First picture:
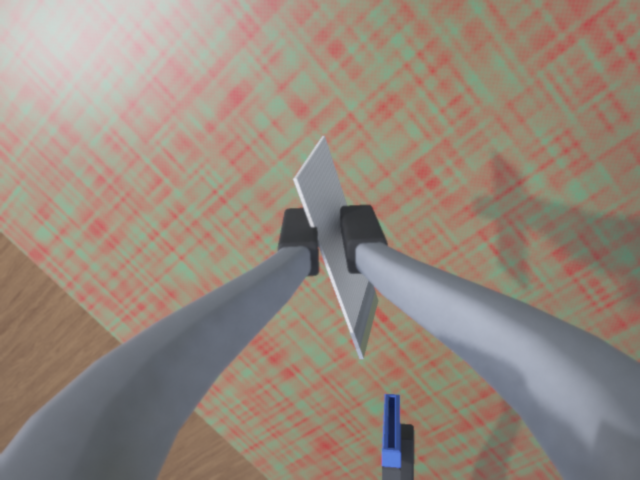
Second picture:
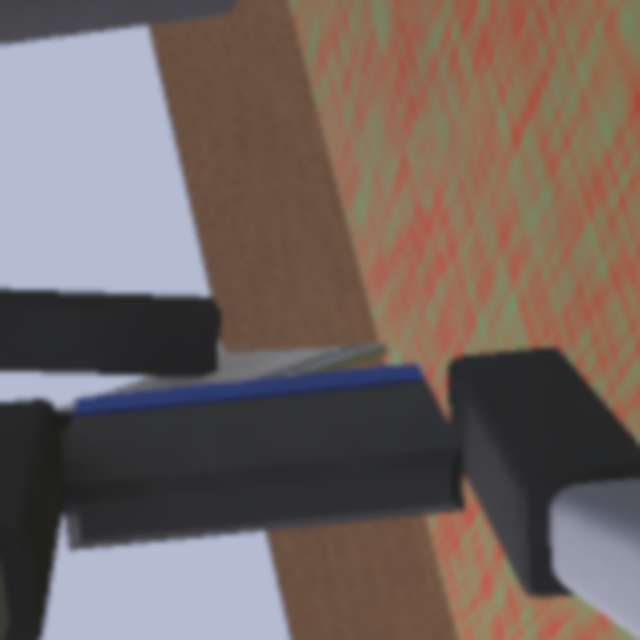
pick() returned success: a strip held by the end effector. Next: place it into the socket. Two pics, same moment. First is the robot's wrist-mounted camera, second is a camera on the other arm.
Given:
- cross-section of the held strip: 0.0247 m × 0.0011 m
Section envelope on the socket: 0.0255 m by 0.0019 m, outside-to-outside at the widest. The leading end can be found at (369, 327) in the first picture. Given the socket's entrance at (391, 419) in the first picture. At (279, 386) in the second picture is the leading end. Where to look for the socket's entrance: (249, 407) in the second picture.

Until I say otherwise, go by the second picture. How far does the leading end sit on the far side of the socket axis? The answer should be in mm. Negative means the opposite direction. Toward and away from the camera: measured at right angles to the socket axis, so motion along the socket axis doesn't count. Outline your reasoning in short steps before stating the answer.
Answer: The second picture: leading end at (279, 386), socket at (249, 407)
The first picture: leading end at (369, 327), socket at (391, 419)
Let g be the gap along the axis, d the offset away from the second picture's camera, and s the offset to the right in the second picture
s ≈ 3.0 mm
In the second picture it looks 1.6 mm out along the axis: 0.29 g - 0.96 d + 0.03 s = 1.6
In the first picture it looks 25.1 mm out along the axis: 0.83 g + 0.06 d + 0.56 s = 25.1
Solving: g = 27.7 mm, d = 6.8 mm
Answer: 6.8
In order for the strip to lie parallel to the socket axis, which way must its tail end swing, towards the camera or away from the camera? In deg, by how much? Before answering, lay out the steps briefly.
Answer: Leading end at (279, 386)
50 mm back along its center line: (145, 384)
If it were straight, that would be at (254, 278)
The difference has a component of 76.2 px away from the camera
At about 7.6 px/mm, that's 76.2 / 7.6 = 10.0 mm
Its tail end leans asin(10.0 / 50) = 12° that way, so its leading end points towards the camera
Answer: 12° towards
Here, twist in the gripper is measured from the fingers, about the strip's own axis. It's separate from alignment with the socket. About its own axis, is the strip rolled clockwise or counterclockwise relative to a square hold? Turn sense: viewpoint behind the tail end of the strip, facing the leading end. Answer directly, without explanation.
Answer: clockwise
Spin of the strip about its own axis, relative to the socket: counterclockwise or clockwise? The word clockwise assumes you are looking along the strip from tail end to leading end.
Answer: clockwise
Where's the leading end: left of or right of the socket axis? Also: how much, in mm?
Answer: 3.0 mm right
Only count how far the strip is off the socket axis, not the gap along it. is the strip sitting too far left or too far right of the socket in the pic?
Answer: too far right
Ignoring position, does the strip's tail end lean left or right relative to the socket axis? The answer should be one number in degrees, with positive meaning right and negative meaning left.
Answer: -19
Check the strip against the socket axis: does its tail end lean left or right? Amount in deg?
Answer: 19° left
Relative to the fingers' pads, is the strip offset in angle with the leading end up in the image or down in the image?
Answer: up
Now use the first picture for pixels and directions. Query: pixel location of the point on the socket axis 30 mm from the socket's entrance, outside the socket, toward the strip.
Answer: (392, 327)
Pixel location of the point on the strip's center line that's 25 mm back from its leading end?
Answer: (346, 260)
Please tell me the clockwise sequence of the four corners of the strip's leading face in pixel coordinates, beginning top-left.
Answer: (375, 300), (378, 300), (363, 359), (359, 359)
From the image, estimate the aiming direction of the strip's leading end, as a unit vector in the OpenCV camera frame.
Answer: [0.30, 0.82, 0.48]
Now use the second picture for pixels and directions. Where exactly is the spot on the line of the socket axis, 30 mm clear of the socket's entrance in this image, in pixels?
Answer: (235, 321)
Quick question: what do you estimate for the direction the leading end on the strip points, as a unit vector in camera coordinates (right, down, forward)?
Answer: [0.30, 0.04, -0.95]
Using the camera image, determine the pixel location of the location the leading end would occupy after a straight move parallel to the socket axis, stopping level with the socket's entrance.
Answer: (299, 476)
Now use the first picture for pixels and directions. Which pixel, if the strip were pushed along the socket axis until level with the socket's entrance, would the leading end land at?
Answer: (370, 411)
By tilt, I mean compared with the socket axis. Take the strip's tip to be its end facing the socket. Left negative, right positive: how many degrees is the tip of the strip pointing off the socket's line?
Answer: 14°
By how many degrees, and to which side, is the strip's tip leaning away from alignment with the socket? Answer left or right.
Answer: 14 degrees, right
